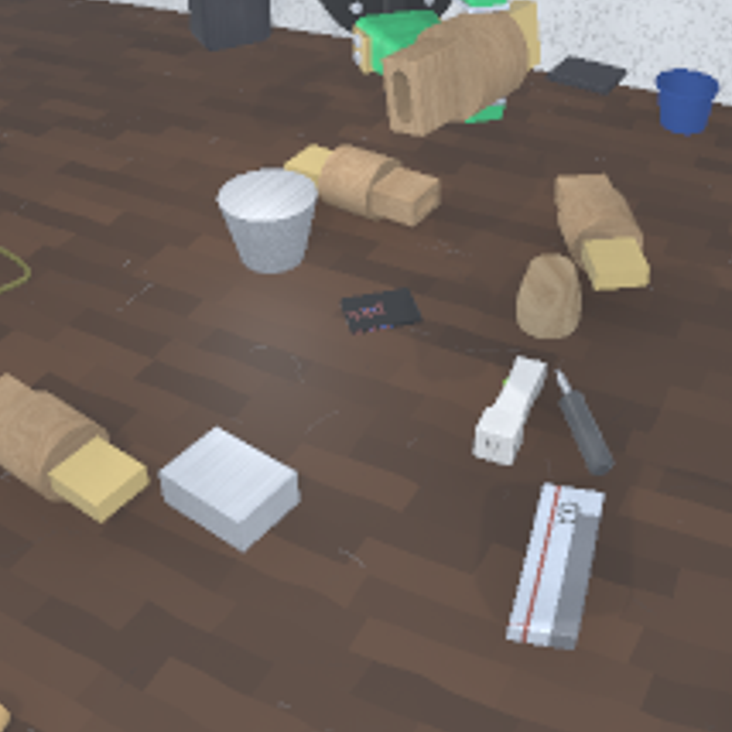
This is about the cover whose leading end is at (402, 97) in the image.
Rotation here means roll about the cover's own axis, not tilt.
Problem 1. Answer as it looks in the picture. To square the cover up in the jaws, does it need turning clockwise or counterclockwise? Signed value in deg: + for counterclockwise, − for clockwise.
-9

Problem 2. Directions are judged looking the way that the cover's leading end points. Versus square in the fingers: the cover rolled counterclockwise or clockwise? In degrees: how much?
9 degrees clockwise
